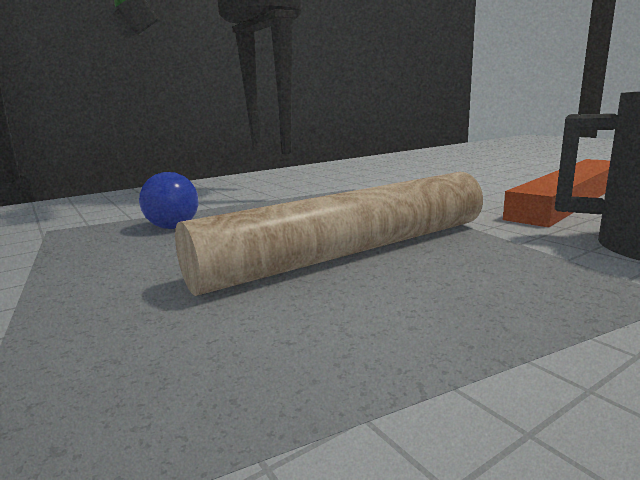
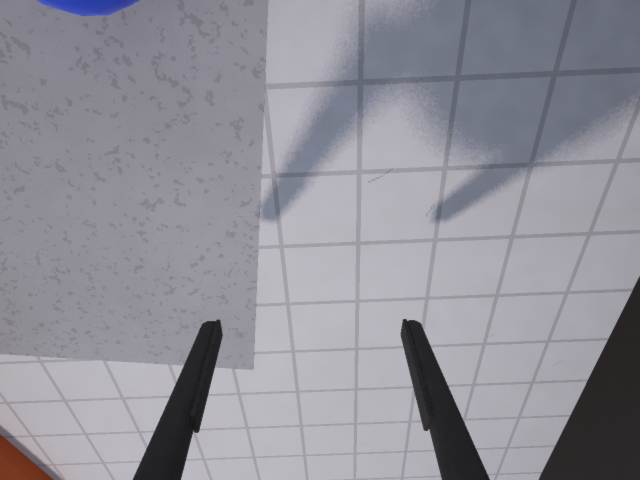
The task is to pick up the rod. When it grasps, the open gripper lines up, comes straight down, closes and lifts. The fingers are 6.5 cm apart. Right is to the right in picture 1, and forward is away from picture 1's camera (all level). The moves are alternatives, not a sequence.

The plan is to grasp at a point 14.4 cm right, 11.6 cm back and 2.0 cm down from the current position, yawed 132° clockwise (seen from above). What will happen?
A finger catches its edge, and pushes it aside.

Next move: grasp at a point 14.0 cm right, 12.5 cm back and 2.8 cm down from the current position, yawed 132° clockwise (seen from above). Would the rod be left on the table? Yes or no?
Yes

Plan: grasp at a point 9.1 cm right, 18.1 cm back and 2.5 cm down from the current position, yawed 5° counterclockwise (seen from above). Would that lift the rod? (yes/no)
yes

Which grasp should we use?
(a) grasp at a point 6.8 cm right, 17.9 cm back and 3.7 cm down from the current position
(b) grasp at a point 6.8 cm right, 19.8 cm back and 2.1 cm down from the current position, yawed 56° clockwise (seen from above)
(a)

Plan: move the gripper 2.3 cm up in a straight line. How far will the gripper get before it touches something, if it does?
All the way

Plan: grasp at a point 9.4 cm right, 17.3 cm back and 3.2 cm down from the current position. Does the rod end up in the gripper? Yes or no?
Yes

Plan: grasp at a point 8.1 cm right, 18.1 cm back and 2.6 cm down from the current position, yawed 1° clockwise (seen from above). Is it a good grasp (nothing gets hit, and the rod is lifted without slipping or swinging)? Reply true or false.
true

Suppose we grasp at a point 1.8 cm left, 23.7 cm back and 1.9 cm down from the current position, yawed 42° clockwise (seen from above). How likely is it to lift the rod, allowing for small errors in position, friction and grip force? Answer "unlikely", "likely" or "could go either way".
unlikely

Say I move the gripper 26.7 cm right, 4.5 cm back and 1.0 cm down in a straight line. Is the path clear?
Yes

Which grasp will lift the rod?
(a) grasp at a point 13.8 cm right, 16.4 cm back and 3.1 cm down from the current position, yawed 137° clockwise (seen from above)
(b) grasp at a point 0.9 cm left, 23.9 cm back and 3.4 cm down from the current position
(b)

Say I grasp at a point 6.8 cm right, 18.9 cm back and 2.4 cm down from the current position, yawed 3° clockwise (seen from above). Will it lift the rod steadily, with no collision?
Yes.

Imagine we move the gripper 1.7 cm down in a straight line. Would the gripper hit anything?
No
